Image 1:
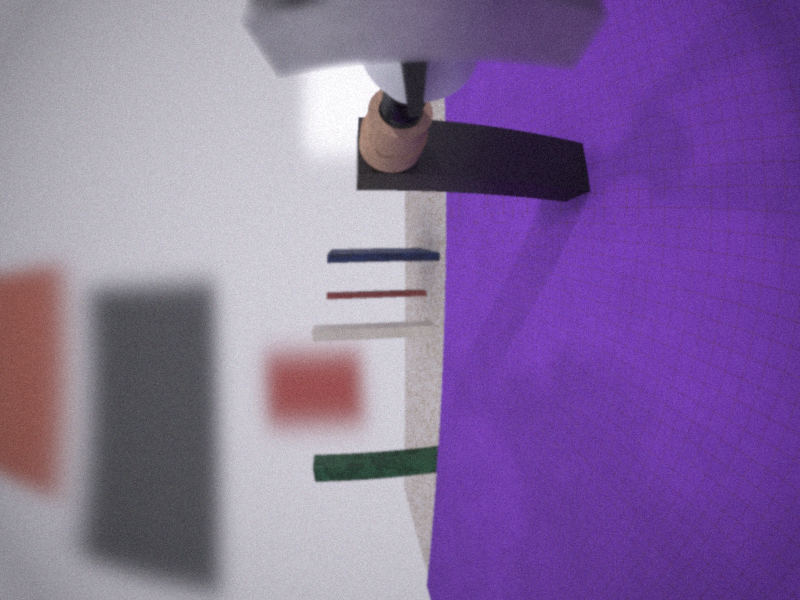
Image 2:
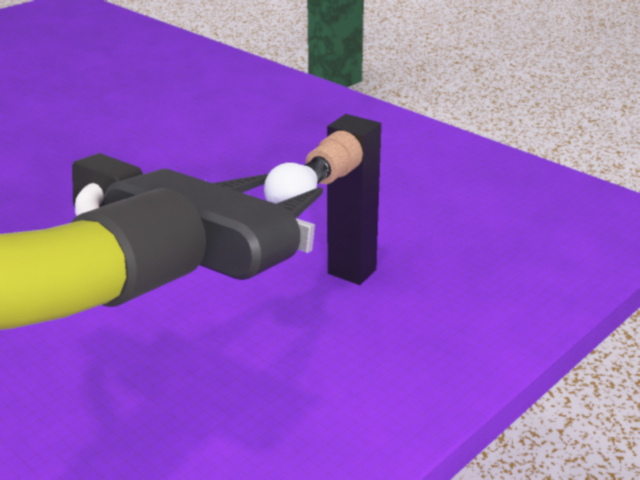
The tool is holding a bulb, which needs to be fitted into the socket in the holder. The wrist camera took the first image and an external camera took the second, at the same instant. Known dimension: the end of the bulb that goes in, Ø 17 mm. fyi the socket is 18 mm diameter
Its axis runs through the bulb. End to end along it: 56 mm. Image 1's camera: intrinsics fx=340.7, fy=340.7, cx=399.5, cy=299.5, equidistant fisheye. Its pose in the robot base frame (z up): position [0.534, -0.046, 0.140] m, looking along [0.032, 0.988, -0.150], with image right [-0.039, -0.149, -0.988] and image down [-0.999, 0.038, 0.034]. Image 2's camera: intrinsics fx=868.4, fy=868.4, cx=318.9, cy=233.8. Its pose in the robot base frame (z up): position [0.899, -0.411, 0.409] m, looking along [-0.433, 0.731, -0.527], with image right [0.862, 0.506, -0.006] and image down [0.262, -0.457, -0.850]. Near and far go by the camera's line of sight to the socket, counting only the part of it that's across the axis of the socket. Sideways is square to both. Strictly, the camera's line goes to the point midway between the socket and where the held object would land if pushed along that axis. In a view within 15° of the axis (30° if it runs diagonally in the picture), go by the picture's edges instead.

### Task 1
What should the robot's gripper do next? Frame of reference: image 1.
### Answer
It's lined up and straight, so push it straight in.
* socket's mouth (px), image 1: (400, 110)
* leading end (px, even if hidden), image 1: (401, 108)
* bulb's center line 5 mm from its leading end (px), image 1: (403, 102)
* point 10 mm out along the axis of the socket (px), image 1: (404, 97)
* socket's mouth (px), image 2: (320, 167)
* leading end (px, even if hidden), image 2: (320, 168)
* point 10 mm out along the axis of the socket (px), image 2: (313, 172)
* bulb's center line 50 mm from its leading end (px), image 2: (280, 195)
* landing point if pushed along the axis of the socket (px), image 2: (321, 167)
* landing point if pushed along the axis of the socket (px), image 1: (401, 109)
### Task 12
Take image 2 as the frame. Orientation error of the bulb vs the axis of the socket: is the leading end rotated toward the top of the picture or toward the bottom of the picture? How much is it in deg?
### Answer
down, 1°
